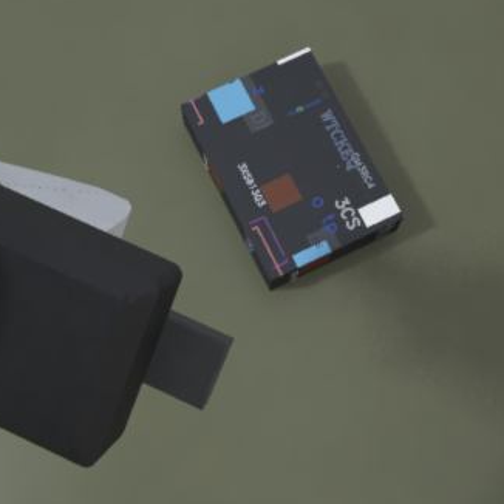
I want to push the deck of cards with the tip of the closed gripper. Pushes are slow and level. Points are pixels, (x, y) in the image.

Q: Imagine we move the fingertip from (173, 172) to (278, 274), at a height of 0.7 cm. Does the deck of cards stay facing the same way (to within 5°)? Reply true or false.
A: false
